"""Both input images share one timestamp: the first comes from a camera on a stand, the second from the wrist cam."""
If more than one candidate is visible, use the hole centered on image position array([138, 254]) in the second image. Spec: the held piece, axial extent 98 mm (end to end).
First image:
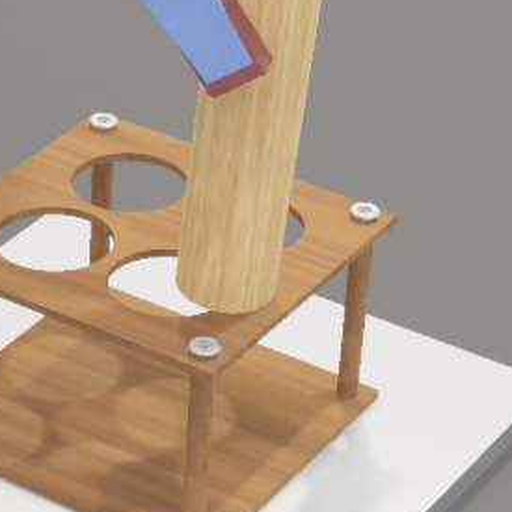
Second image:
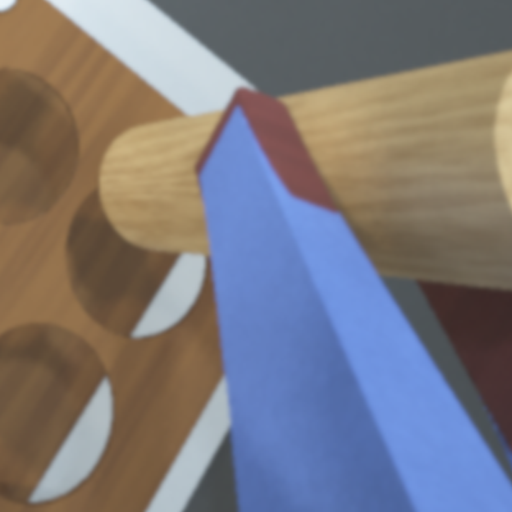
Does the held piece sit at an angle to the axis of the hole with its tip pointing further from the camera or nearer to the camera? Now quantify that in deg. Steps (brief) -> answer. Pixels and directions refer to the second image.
If it were straight, the held piece would be seen about 19° from end-on
It's seen about 23° from end-on
Its rear end leans 23 - 19 = 4° further from the camera, so its tip points nearer to the camera
=> nearer, 4°

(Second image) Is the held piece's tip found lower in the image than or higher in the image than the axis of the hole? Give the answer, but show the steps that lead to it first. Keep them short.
Tip at (154, 186), hole at (138, 254)
Gap along the axis ≈ 1.6 mm
Pushed straight in, it lands at (151, 185)
Its miss has a component of 70.4 px toward the top of the picture
Scale that way ≈ 5.84 px/mm
Offset = 70.4 / 5.84 = 12.1 mm
=> higher

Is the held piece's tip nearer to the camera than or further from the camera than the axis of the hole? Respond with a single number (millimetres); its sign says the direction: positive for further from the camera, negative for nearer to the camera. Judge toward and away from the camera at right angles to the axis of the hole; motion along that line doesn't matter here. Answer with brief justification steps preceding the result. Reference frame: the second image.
The second image: tip at (154, 186), hole at (138, 254)
The first image: tip at (225, 283), hole at (169, 282)
Let g be the gap along the axis, d the offset away from the second image's camera, and s the offset downward in the second image
s ≈ -12.1 mm
In the second image it looks 0.0 mm out along the axis: 0.33 g + 0.94 d + 0.09 s = 0.0
In the first image it looks 0.4 mm out along the axis: 0.84 g - 0.53 d + 0.05 s = 0.4
Solving: g = 1.6 mm, d = 0.6 mm
=> 0.6

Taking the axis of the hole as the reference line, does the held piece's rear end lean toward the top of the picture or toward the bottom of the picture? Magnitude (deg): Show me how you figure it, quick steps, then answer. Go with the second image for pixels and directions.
Tip at (154, 186)
50 mm back along its center line: (302, 179)
If it were straight, that would be at (281, 200)
The difference has a component of 26.2 px toward the top of the picture
At about 7.86 px/mm, that's 26.2 / 7.86 = 3.3 mm
Its rear end leans asin(3.3 / 50) = 4° that way, so its tip points toward the bottom of the picture
=> up, 4°
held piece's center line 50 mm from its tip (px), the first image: (253, 84)
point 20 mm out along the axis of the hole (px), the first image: (173, 202)
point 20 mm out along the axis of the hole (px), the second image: (178, 268)
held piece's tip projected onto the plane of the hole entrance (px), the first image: (224, 289)

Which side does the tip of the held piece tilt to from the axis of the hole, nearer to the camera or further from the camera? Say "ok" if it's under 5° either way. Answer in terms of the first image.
ok

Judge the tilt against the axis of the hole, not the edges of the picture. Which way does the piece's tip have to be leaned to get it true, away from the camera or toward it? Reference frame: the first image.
Toward

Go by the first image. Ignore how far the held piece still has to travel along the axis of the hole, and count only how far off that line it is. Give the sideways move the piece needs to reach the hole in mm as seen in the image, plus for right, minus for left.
-12.0 mm

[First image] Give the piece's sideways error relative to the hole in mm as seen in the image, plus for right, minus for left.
+12.0 mm
